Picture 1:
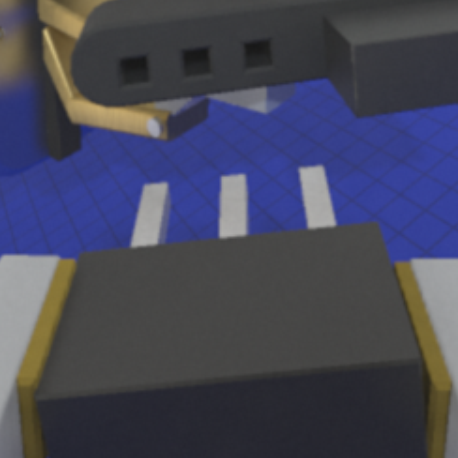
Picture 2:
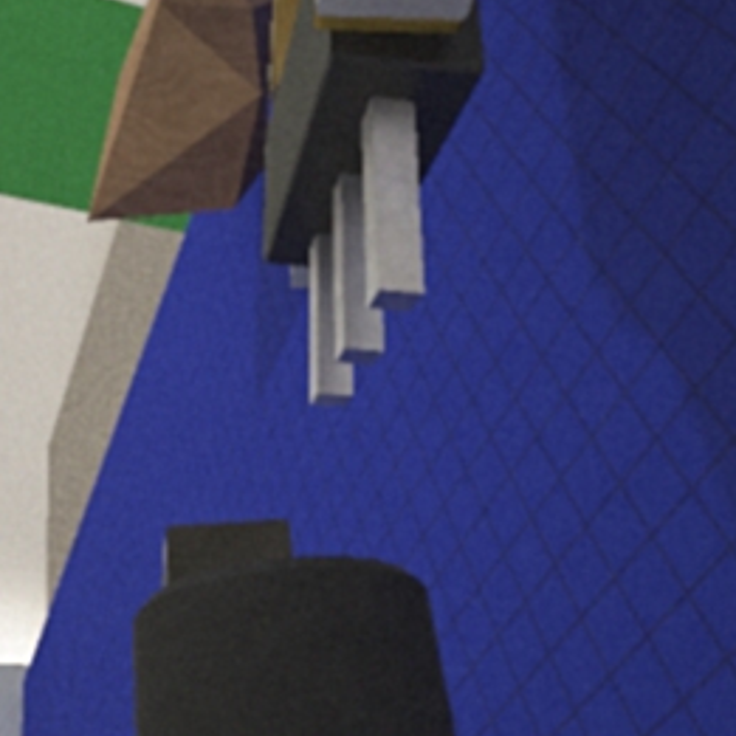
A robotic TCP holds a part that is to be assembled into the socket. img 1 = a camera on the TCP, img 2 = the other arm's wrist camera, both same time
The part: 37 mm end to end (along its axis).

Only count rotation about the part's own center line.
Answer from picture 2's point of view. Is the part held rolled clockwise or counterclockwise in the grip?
clockwise

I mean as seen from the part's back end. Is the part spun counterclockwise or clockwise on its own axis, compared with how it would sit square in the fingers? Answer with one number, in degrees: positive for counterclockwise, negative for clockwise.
+7

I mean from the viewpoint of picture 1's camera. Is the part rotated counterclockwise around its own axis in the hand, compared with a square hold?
yes

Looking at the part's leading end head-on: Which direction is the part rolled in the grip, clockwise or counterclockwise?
clockwise
